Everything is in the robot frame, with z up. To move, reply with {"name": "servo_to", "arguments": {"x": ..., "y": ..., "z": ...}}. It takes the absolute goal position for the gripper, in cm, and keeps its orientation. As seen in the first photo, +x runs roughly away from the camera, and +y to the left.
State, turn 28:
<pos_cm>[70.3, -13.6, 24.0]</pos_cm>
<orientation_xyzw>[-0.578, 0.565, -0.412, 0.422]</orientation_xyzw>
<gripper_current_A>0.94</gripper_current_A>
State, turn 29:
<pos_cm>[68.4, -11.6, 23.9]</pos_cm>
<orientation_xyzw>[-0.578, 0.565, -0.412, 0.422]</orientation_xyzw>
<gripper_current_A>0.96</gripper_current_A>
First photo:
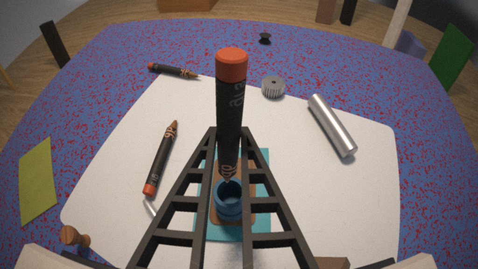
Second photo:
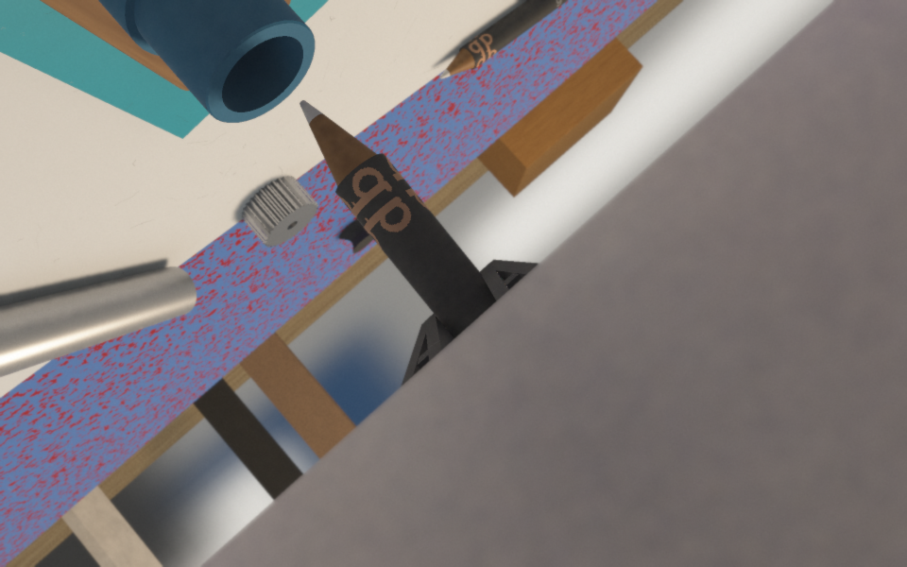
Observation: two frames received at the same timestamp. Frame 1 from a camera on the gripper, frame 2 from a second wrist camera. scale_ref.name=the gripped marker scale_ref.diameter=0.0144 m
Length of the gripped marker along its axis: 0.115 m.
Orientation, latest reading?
[-0.578, 0.565, -0.412, 0.422]

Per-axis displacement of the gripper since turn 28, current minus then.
[-1.9, 2.0, -0.1]

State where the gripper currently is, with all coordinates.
[68.4, -11.6, 23.9]

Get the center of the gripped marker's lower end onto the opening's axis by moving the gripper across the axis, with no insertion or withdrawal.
{"name": "servo_to", "arguments": {"x": 67.9, "y": -11.8, "z": 23.9}}
